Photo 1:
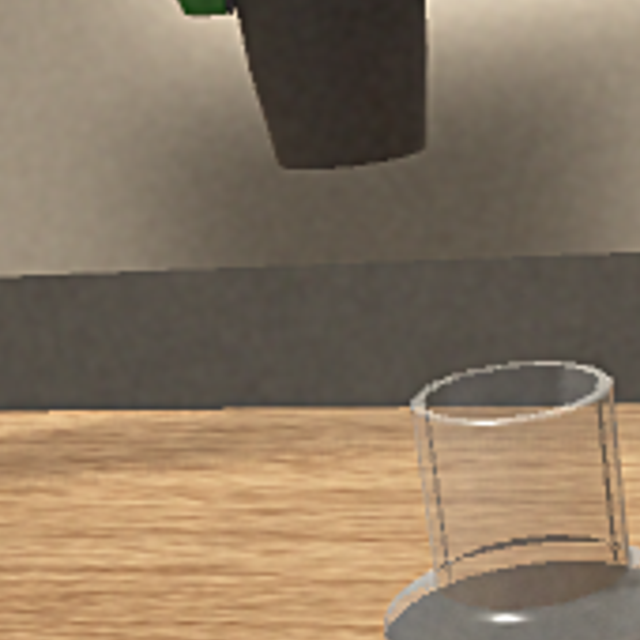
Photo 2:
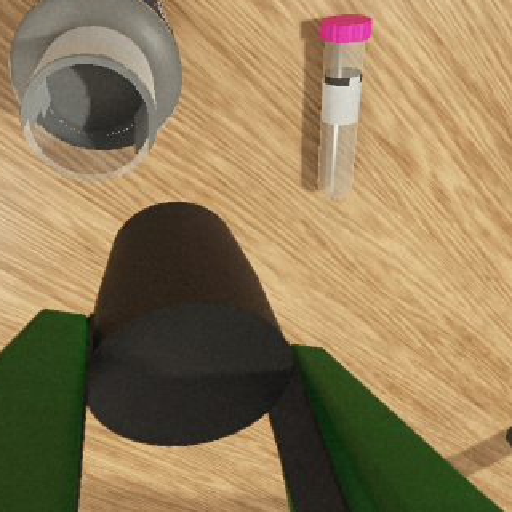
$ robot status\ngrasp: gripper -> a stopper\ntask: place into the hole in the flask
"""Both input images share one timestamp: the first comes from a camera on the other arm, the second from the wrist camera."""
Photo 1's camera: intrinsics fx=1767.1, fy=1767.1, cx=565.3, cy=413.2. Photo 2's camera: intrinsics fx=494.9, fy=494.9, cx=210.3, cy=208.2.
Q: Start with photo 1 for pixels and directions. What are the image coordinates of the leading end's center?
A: (353,154)

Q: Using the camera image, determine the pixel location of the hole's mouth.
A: (511,390)

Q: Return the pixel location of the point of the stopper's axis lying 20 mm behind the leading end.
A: (334,25)

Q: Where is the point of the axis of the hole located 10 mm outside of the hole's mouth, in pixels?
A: (503,331)

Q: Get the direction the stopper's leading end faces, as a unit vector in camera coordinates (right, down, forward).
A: [0.11, 0.95, 0.30]

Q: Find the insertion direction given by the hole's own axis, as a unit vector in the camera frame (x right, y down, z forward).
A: [0.11, 0.95, 0.30]

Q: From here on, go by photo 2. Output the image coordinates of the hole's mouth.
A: (90,122)

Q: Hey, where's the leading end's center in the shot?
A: (173,254)

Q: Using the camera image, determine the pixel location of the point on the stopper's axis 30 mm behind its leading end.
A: (190,381)

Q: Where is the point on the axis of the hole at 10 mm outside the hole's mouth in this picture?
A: (87,139)

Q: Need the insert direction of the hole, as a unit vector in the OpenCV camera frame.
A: [-0.14, -0.52, 0.84]

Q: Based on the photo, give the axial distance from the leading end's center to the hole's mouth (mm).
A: 40 mm

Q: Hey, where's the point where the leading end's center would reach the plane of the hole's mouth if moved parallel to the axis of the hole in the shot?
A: (162,162)

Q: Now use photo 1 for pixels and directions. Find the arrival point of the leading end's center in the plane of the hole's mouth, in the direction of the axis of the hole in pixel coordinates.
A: (387,398)

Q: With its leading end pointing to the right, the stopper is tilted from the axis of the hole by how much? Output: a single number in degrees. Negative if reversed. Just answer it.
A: 0

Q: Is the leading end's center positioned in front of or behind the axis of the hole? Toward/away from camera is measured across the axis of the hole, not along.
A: Behind

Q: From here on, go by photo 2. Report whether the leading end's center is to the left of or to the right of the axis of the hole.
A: Right

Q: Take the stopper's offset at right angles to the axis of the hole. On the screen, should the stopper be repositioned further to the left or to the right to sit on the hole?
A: It should be repositioned further to the left.
